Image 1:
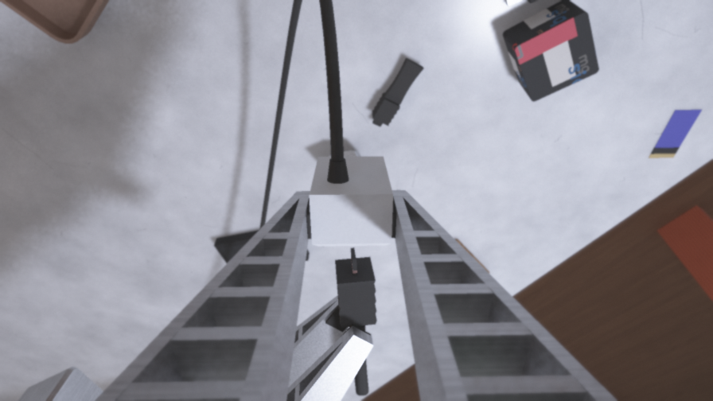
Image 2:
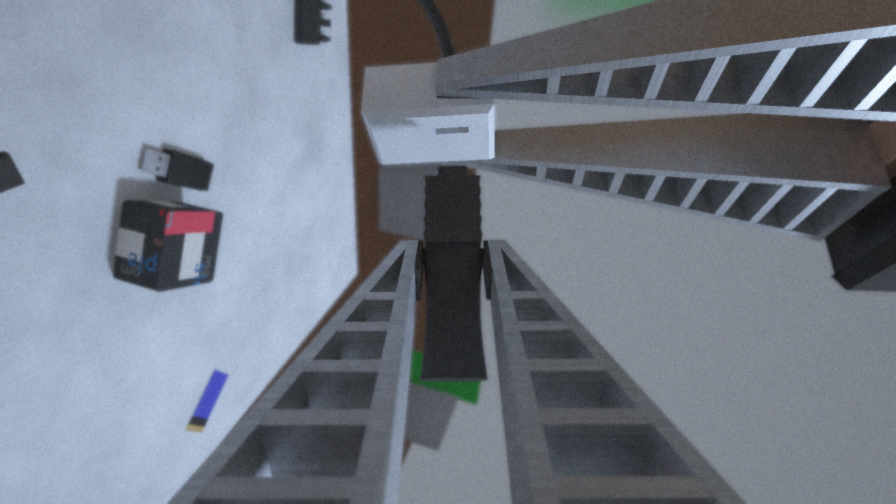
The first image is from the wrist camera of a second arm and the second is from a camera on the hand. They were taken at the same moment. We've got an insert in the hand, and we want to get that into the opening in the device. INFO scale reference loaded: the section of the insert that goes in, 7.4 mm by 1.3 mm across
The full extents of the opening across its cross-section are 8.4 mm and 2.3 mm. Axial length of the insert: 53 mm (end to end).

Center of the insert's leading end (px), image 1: (353, 253)
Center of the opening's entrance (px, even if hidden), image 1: (339, 230)
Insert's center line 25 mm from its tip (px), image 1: (357, 317)
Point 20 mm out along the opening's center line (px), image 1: (340, 286)
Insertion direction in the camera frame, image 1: [-0.01, -0.91, -0.40]
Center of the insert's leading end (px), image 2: (452, 166)
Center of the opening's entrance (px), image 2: (451, 130)
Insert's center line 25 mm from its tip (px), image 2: (453, 258)
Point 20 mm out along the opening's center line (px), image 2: (452, 198)
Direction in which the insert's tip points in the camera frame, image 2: [0.00, -0.92, 0.39]
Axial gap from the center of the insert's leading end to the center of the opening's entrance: 8.1 mm
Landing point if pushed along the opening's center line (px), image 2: (452, 140)
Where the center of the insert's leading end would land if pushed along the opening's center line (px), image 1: (353, 229)

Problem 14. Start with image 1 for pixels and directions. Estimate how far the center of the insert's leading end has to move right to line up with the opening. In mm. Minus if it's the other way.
-4.1

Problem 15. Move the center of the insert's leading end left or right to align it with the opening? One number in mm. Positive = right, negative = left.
-4.1

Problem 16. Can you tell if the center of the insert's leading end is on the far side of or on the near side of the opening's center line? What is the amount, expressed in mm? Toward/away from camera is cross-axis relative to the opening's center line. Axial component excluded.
Far side, 0.2 mm

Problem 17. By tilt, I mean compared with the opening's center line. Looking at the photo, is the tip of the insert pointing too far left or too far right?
It's pointing too far left.

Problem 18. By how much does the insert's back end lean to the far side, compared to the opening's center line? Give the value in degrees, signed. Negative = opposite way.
0

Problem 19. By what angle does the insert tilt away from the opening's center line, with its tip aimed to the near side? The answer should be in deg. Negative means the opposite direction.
0

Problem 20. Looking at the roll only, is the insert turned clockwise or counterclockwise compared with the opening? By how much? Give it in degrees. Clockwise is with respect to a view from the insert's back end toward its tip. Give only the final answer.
Clockwise, 4°

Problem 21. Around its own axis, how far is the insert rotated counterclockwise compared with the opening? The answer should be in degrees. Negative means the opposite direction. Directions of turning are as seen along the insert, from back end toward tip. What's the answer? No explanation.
-4
